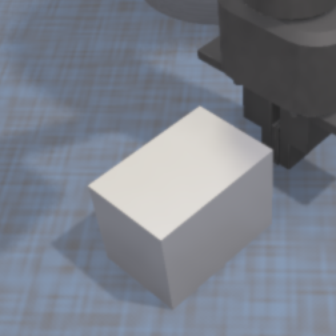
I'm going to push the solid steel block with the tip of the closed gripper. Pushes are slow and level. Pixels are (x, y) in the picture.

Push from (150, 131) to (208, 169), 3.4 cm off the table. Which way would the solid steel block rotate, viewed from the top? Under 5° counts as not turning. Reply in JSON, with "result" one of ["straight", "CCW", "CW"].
{"result": "CW"}
